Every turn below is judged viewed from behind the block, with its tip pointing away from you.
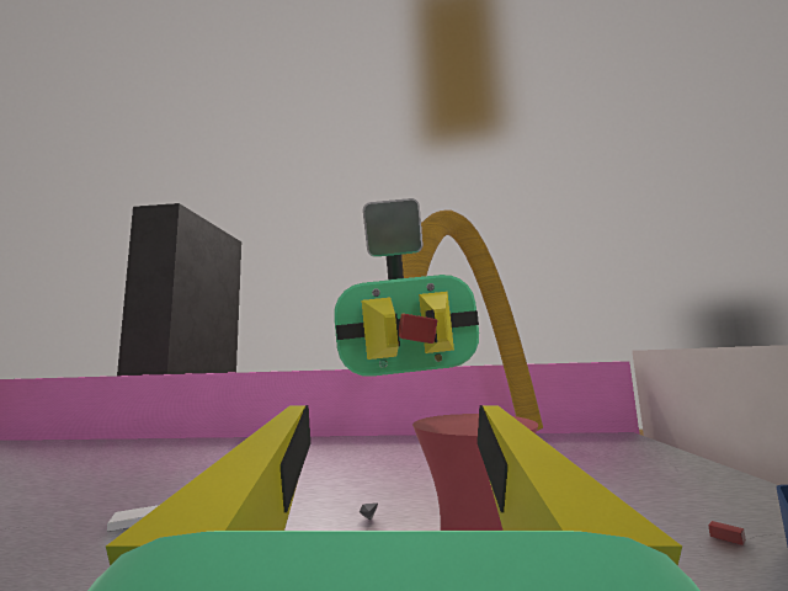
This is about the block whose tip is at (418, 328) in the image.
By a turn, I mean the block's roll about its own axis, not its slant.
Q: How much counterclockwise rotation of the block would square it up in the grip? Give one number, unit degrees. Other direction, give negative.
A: -15.6

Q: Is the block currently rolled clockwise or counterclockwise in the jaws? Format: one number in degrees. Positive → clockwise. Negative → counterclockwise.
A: -15.6
